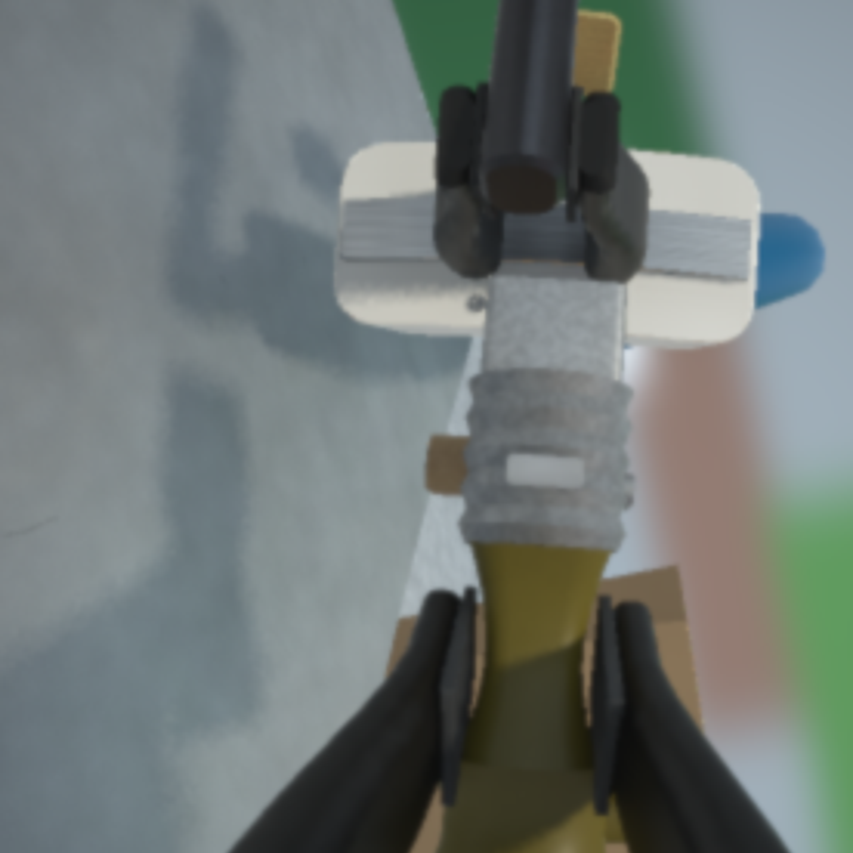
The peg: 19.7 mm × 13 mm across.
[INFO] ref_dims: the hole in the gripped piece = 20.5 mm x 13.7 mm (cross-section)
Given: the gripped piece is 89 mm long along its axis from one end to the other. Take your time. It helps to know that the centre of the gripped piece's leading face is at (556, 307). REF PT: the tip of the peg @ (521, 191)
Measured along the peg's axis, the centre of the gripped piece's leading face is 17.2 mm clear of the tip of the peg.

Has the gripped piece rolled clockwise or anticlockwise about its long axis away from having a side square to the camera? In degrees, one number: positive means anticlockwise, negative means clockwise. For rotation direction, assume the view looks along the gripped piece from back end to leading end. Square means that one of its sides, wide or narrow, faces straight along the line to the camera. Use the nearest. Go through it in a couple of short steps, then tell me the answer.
Across its leading end, its midline runs from (493, 303) to (620, 311)
Square to the camera, that would run from (493, 303) to (619, 311)
So it's rolled about 0°
Answer: 0
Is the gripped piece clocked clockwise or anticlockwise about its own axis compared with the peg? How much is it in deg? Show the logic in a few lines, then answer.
Across its leading end, its midline runs from (493, 303) to (620, 311)
Matched to the peg, that would run from (493, 304) to (620, 311)
So it's rolled about 1° clockwise
Answer: Clockwise, 1°
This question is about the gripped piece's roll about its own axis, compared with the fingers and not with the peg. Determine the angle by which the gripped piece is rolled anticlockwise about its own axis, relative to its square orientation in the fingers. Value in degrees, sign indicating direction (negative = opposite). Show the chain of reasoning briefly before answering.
Across its leading end, its midline runs from (493, 303) to (620, 311)
Square in the fingers, that would run from (493, 303) to (619, 311)
So it's rolled about 0°
Answer: 0
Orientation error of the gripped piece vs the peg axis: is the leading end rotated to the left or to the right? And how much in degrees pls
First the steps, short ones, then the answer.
Leading end at (556, 307)
50 mm back along its center line: (535, 637)
If it were straight, that would be at (534, 637)
The difference has a component of 0.9 px to the right
At about 6.81 px/mm, that's 0.9 / 6.81 = 0.1 mm
Its back end leans asin(0.1 / 50) = 0° that way
Answer: 0°
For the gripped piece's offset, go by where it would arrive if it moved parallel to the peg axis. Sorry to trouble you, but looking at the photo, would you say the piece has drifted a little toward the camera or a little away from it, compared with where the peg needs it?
away
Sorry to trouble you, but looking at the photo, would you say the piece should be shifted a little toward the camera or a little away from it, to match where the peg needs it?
toward
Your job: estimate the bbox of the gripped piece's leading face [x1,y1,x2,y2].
[487, 273, 628, 335]
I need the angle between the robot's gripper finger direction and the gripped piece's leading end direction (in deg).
66°
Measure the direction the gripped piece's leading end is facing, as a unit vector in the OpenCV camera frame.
[0.06, -1.00, -0.02]
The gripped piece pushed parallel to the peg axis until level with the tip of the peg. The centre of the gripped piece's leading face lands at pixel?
(563, 207)
